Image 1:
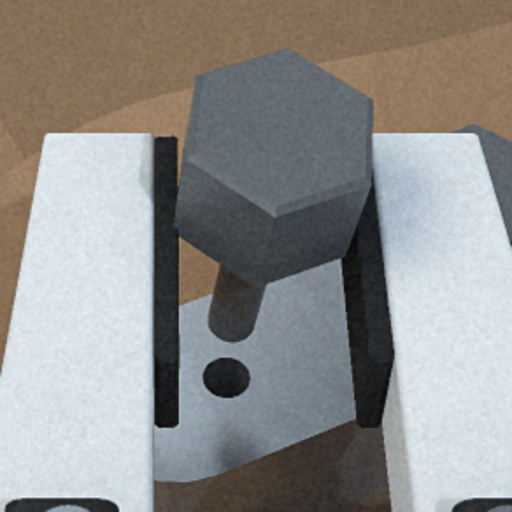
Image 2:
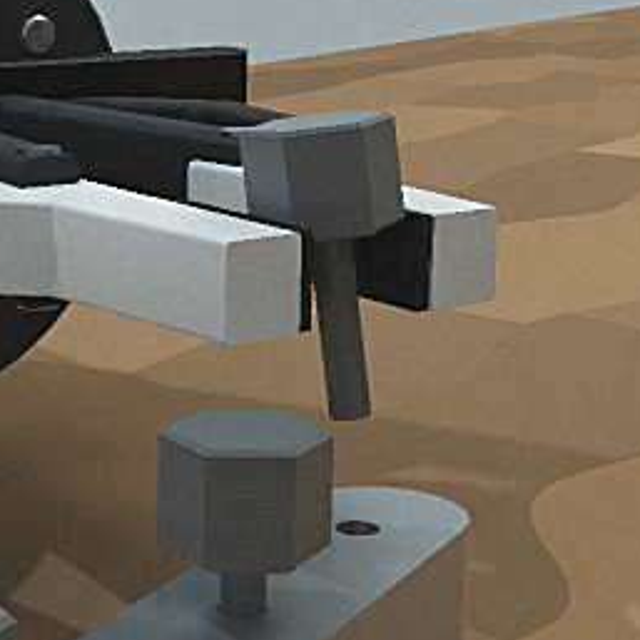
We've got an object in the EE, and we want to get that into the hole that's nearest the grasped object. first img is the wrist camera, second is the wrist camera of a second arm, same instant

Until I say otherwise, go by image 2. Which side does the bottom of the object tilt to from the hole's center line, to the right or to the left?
right
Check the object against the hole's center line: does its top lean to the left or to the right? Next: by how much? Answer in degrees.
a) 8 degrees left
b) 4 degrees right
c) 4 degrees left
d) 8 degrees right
a
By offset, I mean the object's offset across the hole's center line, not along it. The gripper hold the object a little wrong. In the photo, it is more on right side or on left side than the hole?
Left side
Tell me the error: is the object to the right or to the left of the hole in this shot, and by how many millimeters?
To the left, 1.0 millimeters
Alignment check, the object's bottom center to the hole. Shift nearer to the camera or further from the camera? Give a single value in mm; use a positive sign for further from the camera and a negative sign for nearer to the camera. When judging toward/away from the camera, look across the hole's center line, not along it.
-1.0
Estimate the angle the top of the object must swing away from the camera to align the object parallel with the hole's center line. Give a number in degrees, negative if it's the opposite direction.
-1
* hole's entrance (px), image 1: (226, 377)
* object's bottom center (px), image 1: (231, 321)
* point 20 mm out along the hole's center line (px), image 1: (233, 239)
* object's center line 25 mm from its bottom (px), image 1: (275, 151)
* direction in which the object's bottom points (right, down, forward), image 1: [-0.09, 0.59, 0.80]
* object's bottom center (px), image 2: (350, 415)
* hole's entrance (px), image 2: (357, 528)
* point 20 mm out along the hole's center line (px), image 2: (363, 322)
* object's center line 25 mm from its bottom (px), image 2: (319, 155)
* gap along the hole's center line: 10.7 mm
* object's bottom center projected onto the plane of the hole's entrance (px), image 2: (347, 524)
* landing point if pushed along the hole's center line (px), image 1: (227, 390)
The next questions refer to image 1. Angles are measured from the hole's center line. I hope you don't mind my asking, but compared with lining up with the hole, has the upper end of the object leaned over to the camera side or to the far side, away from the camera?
Camera side
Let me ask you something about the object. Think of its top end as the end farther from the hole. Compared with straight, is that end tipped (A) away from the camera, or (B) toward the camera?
B
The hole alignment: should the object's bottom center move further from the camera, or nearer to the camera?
further
